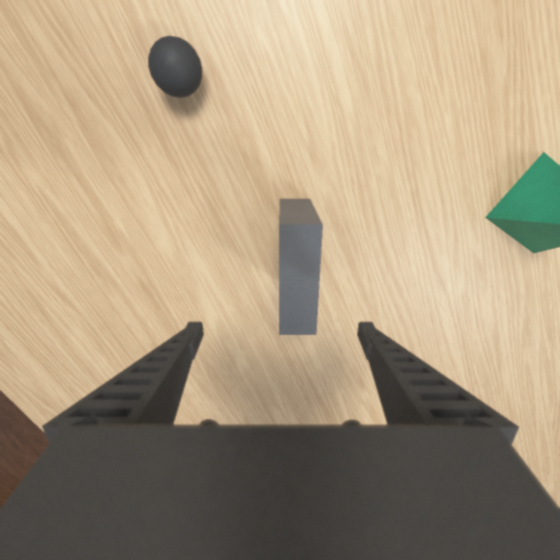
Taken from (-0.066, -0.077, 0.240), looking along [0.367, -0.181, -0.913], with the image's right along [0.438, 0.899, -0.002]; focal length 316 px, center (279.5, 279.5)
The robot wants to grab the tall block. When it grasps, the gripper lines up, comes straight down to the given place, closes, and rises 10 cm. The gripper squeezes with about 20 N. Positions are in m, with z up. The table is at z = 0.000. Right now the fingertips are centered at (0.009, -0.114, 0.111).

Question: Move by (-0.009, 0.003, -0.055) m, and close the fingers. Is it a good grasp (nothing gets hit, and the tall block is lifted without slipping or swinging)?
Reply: Yes.

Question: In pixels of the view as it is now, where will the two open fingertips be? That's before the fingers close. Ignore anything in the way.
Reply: (219, 267) and (337, 267)

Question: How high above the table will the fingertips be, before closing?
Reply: 0.056 m

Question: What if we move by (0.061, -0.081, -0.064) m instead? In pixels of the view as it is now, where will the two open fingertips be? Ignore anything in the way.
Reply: (174, 381) and (268, 382)

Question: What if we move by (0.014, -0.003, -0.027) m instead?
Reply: (222, 322) and (350, 322)

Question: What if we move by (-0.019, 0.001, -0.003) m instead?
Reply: (185, 293) and (343, 293)

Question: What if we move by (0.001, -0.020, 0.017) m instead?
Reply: (157, 367) and (324, 367)

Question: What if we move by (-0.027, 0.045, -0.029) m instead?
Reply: (263, 223) and (408, 223)

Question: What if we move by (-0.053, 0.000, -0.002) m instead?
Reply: (139, 231) and (313, 231)

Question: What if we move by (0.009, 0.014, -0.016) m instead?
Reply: (241, 315) and (381, 316)
